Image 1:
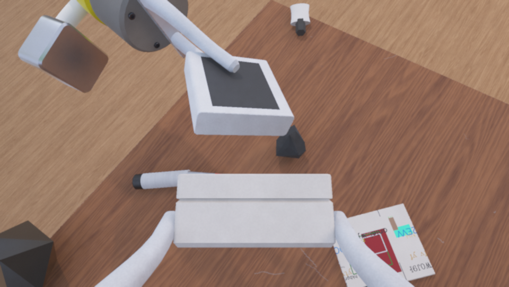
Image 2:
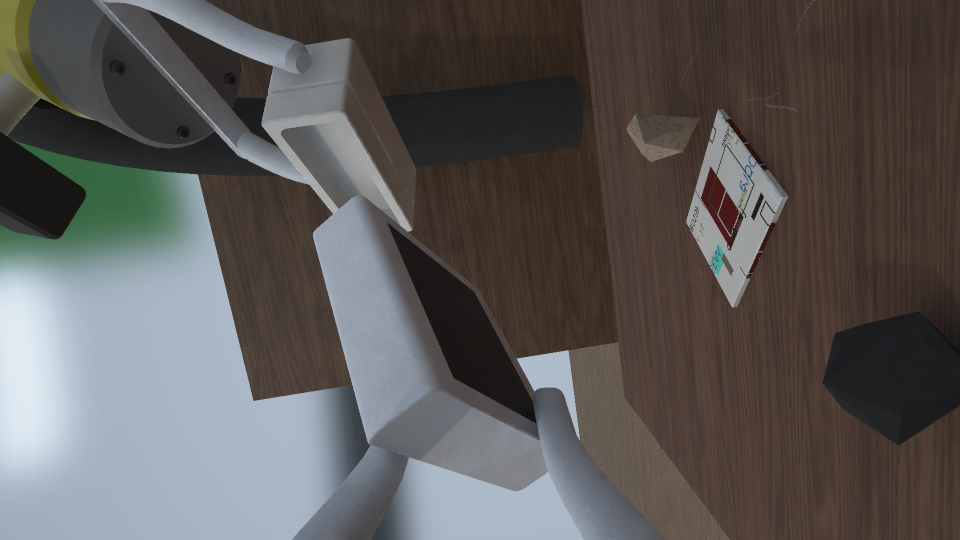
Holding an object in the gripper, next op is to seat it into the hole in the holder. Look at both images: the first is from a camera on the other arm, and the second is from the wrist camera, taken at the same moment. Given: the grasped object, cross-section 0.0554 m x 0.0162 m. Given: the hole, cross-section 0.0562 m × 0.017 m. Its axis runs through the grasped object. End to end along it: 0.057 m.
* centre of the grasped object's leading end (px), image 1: (246, 125)
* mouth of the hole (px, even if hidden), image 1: (254, 178)
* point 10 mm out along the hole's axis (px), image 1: (254, 156)
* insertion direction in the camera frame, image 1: [0.00, 0.96, -0.27]
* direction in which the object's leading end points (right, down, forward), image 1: [0.25, 0.74, -0.63]
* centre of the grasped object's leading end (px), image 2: (406, 267)
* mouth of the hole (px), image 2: (348, 185)
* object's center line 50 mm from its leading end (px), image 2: (472, 421)
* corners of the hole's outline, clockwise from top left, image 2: (276, 129), (336, 121), (402, 227), (356, 232)
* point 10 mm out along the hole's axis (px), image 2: (345, 213)
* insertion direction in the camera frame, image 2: [-0.01, -0.90, 0.44]
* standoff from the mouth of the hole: 32.6 mm
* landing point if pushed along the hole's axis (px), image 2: (411, 168)
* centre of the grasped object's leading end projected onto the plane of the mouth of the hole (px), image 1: (245, 184)
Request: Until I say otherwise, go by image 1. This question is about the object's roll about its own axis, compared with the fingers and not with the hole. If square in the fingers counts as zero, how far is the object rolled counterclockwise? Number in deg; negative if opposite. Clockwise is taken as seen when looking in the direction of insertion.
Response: +34
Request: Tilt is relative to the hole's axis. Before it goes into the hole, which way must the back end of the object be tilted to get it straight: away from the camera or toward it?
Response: The back end must be tilted 25° toward the camera.
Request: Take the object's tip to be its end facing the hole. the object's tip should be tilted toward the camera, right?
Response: no
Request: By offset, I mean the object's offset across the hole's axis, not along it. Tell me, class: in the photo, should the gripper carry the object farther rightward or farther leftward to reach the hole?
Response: It should carry it farther rightward.
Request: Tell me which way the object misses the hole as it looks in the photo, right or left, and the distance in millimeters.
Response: Left, 4.2 millimeters
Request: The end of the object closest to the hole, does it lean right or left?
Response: It leans right.
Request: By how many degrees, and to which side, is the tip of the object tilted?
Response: 14° to the right
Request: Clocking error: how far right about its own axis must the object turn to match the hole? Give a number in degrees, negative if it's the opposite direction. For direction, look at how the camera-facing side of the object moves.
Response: -20
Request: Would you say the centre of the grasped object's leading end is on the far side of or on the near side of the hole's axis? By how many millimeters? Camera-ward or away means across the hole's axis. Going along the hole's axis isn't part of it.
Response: far side, 21.8 mm
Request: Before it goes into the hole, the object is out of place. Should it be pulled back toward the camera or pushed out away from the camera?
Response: Pulled back
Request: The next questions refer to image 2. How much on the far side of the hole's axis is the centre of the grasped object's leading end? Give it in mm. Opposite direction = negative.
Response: -12.6
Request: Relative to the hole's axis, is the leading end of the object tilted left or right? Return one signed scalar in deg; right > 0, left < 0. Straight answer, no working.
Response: -16
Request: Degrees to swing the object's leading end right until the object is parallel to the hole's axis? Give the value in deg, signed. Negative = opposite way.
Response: +16
